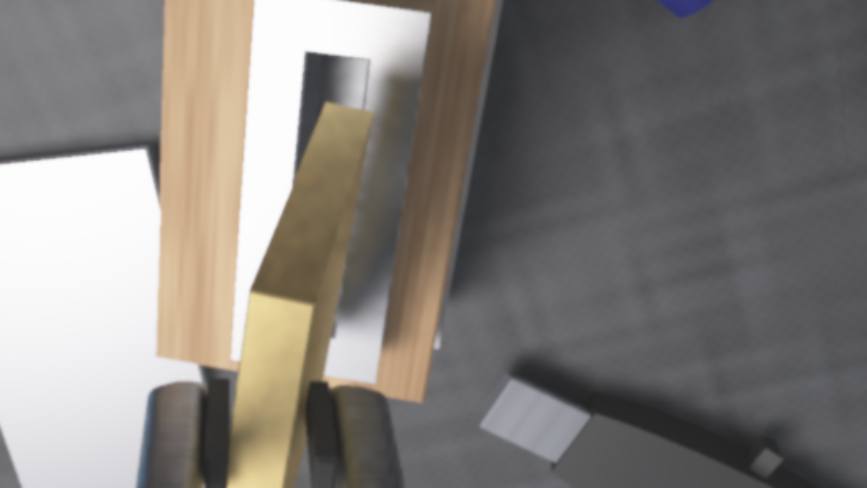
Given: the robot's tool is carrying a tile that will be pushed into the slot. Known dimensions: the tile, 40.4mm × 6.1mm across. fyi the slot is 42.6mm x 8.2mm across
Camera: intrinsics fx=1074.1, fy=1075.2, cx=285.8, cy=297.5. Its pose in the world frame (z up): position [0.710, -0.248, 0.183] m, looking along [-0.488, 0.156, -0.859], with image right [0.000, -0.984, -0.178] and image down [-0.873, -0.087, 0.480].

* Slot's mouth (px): (320, 204)
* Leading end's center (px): (325, 245)
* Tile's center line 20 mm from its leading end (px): (300, 325)
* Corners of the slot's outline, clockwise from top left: (306, 52), (367, 60), (333, 336), (280, 327)
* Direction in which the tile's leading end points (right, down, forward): [0.18, -0.52, 0.84]
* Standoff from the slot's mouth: 8.7 mm
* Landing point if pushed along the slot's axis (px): (334, 218)
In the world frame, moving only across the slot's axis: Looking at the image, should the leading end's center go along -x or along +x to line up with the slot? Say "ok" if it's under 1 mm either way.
+x
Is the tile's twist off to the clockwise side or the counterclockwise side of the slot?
clockwise
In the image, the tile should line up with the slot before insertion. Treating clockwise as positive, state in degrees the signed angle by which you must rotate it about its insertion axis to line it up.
-3°
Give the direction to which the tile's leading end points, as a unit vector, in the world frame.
[0.04, 0.00, -1.00]
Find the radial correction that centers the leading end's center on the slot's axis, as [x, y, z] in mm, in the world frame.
[2.1, 2.0, 0.0]
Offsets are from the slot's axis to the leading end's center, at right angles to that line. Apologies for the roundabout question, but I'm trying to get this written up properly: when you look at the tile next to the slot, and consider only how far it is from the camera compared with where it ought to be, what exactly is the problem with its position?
It's too far from the camera
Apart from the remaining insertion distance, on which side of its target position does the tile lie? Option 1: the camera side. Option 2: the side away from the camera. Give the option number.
2
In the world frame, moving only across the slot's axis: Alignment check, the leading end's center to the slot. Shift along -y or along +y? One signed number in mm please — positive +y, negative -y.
+2.0
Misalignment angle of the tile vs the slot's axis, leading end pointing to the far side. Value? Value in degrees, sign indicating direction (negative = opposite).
-2
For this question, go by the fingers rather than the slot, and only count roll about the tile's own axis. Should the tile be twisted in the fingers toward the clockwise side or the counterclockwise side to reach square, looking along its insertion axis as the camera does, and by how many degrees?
the counterclockwise side, 4 degrees
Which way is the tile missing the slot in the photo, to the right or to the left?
It's missing it to the right.
